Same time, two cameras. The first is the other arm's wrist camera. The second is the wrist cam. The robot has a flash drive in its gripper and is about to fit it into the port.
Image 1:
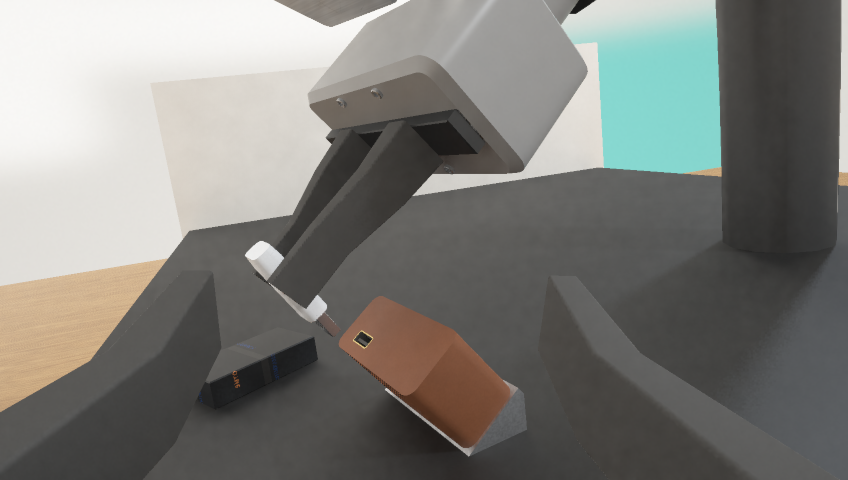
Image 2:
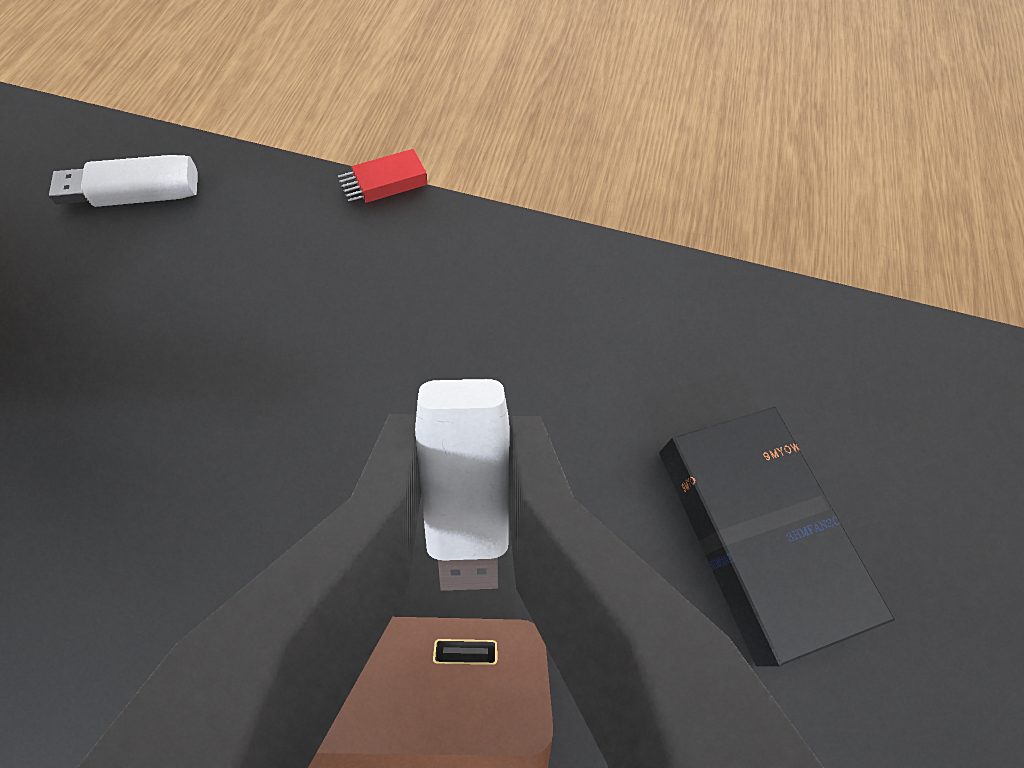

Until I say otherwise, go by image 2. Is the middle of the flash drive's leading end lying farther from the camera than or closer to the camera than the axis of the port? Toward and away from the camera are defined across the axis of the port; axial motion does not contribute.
Farther
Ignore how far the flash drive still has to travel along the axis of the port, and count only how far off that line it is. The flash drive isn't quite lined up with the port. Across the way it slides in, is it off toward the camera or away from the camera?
away
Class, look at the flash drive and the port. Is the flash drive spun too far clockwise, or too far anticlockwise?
anticlockwise
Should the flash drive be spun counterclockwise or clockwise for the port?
Clockwise
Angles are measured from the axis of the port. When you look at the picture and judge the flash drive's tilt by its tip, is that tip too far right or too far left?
The tip is too far right.
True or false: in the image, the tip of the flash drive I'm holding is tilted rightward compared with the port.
True
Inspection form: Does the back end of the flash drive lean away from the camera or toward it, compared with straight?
The back end leans 4.7° toward the camera.
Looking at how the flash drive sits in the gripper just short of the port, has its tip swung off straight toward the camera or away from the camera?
Its tip has swung 4.7° away from the camera.
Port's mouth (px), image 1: (363, 339)
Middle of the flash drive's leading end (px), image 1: (331, 329)
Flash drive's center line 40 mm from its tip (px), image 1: (269, 263)
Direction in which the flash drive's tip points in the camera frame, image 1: [0.52, 0.72, 0.46]
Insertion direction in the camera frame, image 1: [0.60, 0.66, 0.44]
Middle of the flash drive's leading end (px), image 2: (469, 581)
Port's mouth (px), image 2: (465, 651)
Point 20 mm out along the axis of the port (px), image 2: (467, 583)
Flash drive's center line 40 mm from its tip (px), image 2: (462, 429)
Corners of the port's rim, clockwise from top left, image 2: (436, 640), (495, 642), (495, 663), (434, 661)
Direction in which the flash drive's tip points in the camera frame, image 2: [-0.01, 0.85, 0.53]
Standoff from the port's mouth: 14.4 mm
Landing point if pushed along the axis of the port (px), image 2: (467, 628)
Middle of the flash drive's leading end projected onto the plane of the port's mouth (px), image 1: (354, 349)
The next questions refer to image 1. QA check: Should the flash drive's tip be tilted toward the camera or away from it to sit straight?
The tip should be tilted 2.7° toward the camera.
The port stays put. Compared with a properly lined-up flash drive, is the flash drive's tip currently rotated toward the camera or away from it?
The tip is rotated 2.7° away from the camera.
